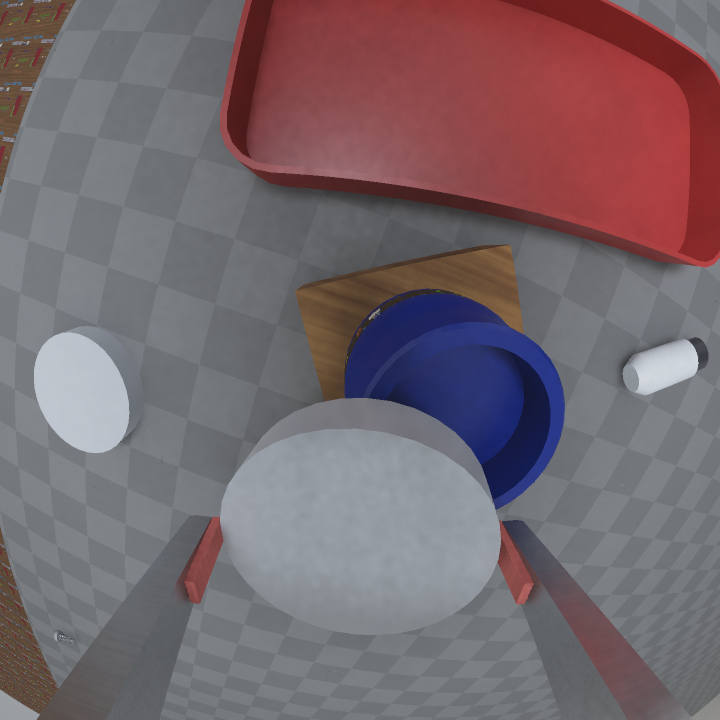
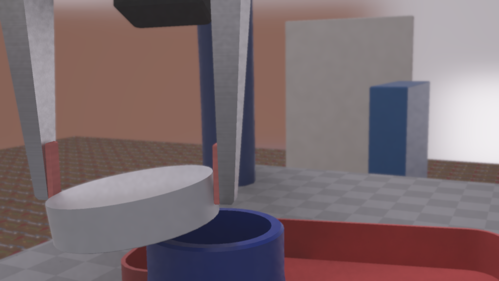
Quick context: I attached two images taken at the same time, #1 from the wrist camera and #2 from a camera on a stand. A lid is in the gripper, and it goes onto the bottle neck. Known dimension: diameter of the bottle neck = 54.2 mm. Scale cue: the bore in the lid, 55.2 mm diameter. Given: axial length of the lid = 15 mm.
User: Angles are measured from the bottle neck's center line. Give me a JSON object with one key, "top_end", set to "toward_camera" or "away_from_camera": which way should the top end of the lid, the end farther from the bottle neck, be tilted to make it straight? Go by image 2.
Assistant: {"top_end": "toward_camera"}

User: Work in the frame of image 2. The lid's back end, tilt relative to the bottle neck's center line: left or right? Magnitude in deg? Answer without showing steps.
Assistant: left, 8°

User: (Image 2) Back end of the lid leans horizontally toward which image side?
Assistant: Left

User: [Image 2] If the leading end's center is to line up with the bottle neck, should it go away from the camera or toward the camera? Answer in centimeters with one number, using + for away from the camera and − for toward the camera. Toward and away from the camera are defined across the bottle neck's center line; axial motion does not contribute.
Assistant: 1.07

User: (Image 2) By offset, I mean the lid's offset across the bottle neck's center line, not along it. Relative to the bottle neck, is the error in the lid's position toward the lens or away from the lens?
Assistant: Toward the lens
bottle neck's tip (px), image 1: [468, 435]
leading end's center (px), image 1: [363, 513]
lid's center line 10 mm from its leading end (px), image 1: [358, 540]
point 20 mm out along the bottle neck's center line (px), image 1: [495, 479]
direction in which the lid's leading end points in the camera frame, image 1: [0.11, -0.27, 0.96]
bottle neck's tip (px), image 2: [215, 225]
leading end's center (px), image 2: [138, 223]
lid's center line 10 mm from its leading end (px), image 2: [133, 197]
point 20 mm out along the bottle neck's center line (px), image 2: [214, 175]
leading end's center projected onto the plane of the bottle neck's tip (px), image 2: [139, 238]
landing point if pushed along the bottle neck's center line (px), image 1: [362, 499]

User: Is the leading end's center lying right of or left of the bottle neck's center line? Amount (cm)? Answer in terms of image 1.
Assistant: left, 2.93 cm

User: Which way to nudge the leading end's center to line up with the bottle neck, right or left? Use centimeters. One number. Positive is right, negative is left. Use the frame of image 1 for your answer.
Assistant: 2.93

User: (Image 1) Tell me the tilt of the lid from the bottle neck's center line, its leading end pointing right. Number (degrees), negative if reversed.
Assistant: 8

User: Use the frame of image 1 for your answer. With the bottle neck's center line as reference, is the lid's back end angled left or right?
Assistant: left
